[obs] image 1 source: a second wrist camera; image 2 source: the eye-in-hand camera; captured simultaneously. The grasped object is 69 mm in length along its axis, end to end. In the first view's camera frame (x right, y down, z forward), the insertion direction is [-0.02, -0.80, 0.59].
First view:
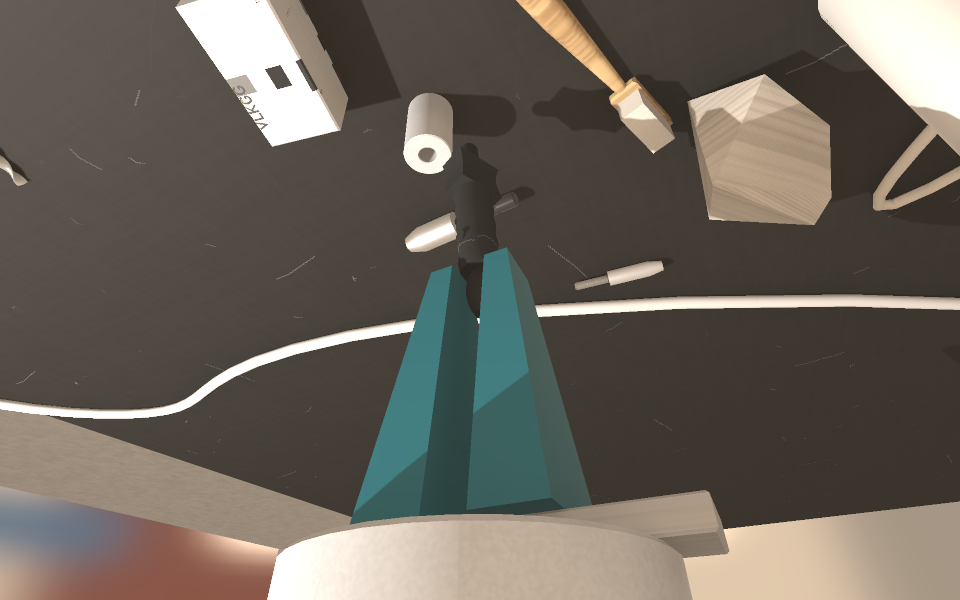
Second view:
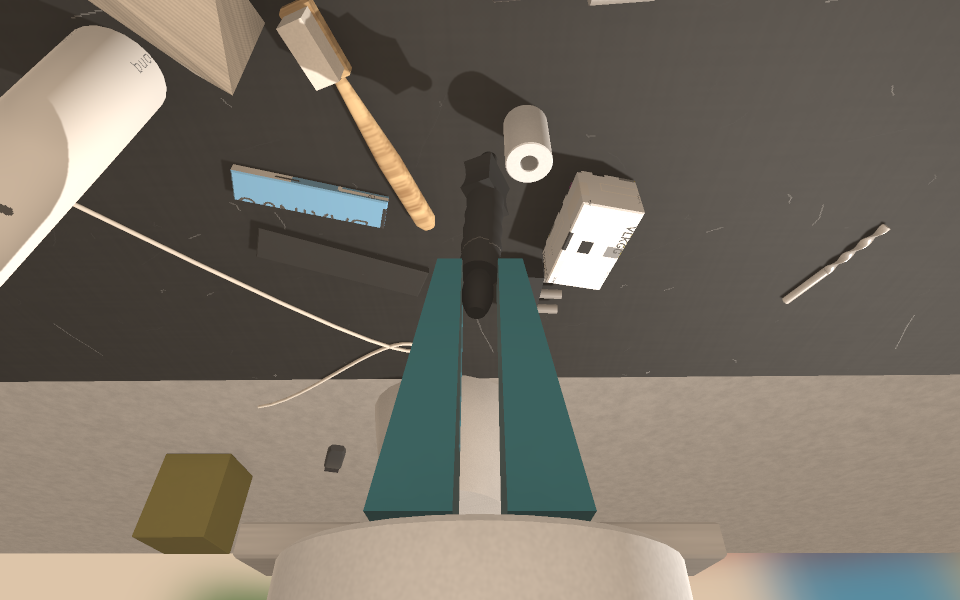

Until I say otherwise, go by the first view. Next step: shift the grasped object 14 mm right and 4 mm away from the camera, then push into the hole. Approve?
Not yet. That move goes the wrong way. Swing the grasped object's rear end 3° left, pivoting on its tip. Move the grasped object 14 mm left and 4 mm away from the camera. Then guide it straight in.
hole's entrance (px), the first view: [427, 155]
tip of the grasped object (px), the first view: [468, 150]
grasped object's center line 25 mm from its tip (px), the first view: [473, 199]
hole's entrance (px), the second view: [529, 163]
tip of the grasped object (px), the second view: [488, 158]
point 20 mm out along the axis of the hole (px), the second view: [532, 199]
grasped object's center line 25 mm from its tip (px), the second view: [484, 204]
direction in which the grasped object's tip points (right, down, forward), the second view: [0.06, -0.76, 0.65]
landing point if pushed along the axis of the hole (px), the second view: [488, 155]
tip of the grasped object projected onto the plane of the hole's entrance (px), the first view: [468, 146]
